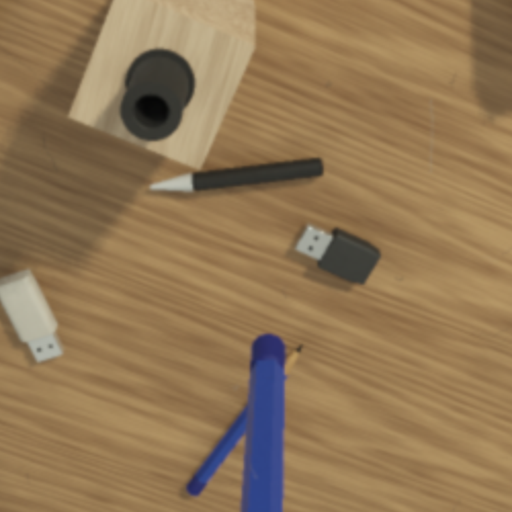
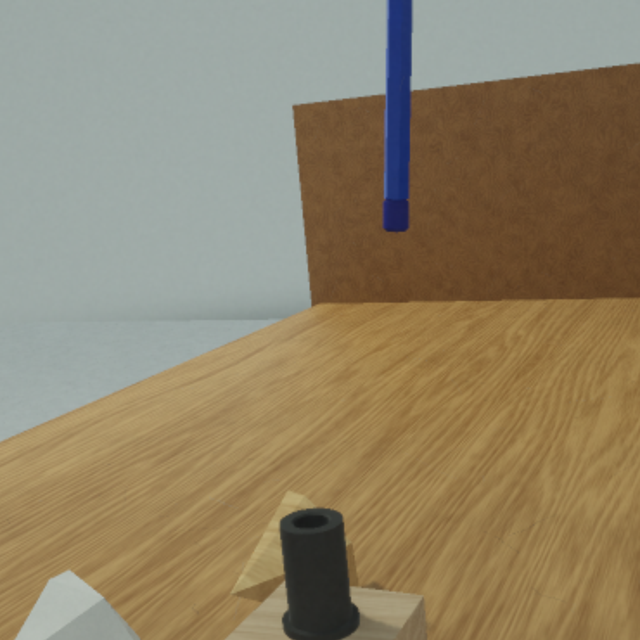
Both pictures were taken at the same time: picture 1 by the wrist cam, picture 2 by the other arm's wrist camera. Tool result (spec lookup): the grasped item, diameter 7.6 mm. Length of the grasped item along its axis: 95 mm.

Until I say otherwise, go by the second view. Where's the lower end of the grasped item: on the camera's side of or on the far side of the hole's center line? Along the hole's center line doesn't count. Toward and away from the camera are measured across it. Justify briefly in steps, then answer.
The second view: leading end at (395, 231), hole at (311, 520)
The first view: leading end at (268, 344), hole at (151, 112)
Let g be the gap along the axis, d the offset away from the second view's camera, and s the offset to the right in the second view
s ≈ 31.1 mm
In the second view it looks 79.9 mm out along the axis: 0.92 g + 0.38 d - 0.03 s = 79.9
In the first view it looks 40.3 mm across the axis (right is positive): 0.94 d + 0.33 s = 40.3
Solving: g = 74.7 mm, d = 32.0 mm
Answer: far side
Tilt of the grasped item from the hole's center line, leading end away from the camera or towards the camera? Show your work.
If it were straight, the grasped item would be seen about 85° from end-on
It's seen about 83° from end-on
Its rear end leans 85 - 83 = 2° towards the camera, so its leading end points away from the camera
Answer: away
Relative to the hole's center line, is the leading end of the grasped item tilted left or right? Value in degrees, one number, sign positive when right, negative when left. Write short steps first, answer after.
Leading end at (395, 231)
50 mm back along its center line: (398, 53)
If it were straight, that would be at (382, 54)
The difference has a component of 16.2 px right
At about 3.55 px/mm, that's 16.2 / 3.55 = 4.6 mm
Its rear end leans asin(4.6 / 50) = 5° that way, so its leading end points left
Answer: -5
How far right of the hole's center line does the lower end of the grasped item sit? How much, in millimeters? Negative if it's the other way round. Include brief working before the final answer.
Leading end at (395, 231), hole at (311, 520)
Gap along the axis ≈ 74.2 mm
Pushed straight in, it lands at (414, 471)
Its miss has a component of 106.7 px right
Scale that way ≈ 3.44 px/mm
Offset = 106.7 / 3.44 = 31.0 mm
Answer: 31.0
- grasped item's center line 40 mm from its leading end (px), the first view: (263, 477)
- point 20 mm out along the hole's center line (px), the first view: (143, 135)
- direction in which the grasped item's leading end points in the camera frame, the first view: [0.00, -0.46, 0.89]
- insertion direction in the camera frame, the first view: [-0.05, -0.37, 0.93]
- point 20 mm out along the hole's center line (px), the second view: (304, 450)
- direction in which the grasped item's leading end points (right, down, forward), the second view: [0.00, 0.97, 0.23]
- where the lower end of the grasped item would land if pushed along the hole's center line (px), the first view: (263, 210)
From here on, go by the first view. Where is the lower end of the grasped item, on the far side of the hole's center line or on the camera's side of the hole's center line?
far side
